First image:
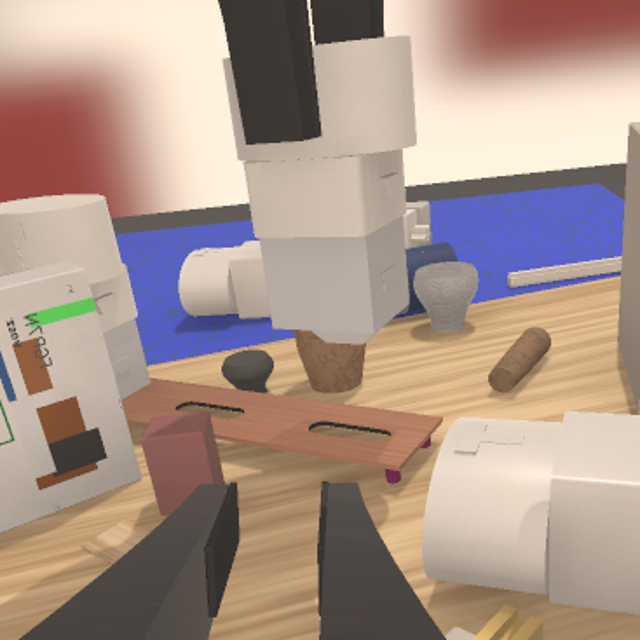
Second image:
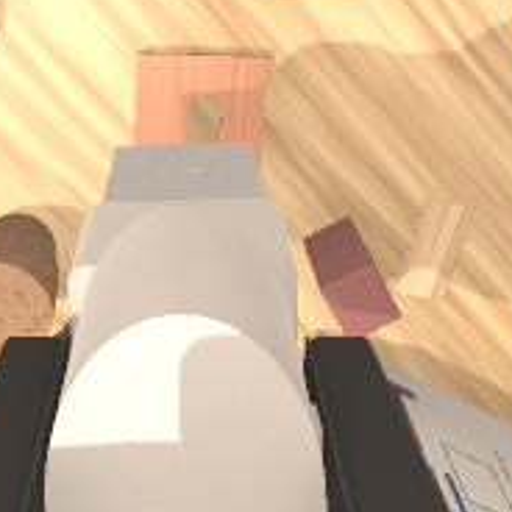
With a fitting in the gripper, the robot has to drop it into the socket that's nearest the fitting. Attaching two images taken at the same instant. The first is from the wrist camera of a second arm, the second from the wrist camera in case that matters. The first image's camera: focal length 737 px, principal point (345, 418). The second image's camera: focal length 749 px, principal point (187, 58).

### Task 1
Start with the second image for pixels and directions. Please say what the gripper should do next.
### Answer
Turn the fitting 4 deg clockwise, as seen from its rear end. Move the fitting 5.2 mm right. Then guide it straight in.
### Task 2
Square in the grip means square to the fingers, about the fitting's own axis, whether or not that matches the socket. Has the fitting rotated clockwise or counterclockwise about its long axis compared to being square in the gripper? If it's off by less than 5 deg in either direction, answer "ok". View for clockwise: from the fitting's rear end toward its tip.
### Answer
ok
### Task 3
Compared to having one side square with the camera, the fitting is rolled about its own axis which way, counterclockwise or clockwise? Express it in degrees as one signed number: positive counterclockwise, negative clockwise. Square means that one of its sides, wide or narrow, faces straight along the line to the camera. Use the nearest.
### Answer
2
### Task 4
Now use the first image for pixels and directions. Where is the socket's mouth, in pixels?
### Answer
(348, 431)
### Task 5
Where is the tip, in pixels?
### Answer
(345, 342)
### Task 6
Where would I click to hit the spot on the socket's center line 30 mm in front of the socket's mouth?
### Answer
(338, 351)
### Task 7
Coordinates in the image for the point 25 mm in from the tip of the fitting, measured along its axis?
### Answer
(337, 268)
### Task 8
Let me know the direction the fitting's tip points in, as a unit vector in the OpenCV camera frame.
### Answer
[0.10, 0.90, 0.42]
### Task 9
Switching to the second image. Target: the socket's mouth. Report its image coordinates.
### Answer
(202, 148)
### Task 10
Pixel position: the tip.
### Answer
(186, 199)
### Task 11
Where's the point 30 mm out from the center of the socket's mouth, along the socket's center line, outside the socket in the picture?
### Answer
(207, 196)
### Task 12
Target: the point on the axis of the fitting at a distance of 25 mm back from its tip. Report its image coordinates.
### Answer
(186, 253)
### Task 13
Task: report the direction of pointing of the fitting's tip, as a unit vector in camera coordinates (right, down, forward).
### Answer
[0.00, -0.27, 0.96]
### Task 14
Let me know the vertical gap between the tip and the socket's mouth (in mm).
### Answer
31.3 mm
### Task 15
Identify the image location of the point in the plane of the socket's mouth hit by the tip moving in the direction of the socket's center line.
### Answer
(184, 149)
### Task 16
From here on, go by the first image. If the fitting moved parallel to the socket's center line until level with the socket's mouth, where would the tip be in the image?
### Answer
(355, 424)
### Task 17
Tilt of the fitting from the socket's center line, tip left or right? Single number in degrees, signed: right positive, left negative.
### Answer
-1
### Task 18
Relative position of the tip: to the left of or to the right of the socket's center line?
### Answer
Right
